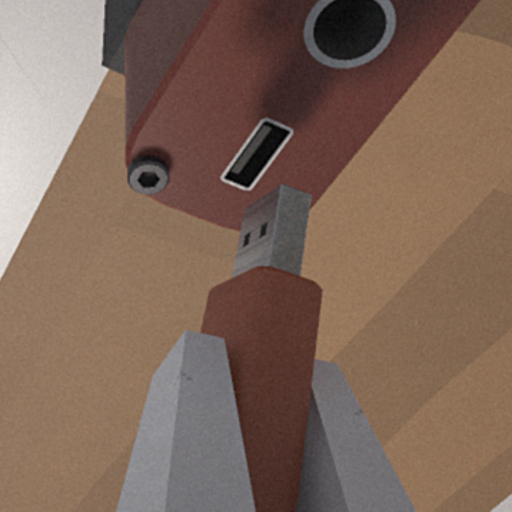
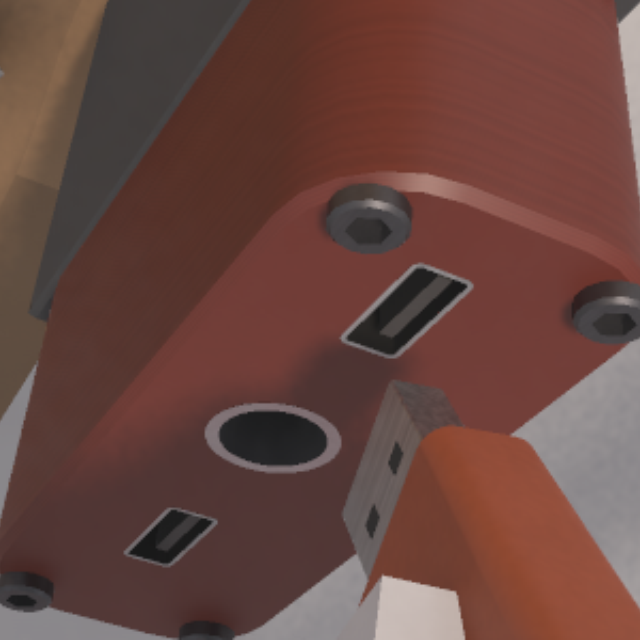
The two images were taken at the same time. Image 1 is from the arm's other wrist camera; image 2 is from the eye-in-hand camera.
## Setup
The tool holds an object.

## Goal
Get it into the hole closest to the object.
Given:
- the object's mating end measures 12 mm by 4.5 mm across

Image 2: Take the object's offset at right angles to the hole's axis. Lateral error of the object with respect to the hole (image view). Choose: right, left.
Left
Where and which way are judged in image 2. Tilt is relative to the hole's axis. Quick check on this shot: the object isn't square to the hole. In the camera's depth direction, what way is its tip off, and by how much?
Away from the camera, 28°
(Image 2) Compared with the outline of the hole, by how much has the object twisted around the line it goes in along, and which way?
Anticlockwise, 7°.
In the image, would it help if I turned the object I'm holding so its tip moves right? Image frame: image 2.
Yes
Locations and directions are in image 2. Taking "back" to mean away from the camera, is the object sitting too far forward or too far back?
too far back
